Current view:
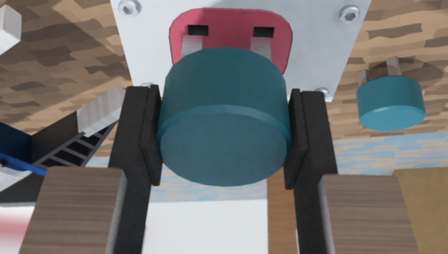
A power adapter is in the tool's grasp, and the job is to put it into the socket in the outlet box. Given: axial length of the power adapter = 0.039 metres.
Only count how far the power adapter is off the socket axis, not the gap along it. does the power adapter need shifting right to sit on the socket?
yes
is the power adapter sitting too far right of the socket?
no
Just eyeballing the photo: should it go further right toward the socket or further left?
It should go further right.
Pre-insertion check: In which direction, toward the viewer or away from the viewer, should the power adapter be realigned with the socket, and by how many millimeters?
Toward the viewer, 0.9 mm
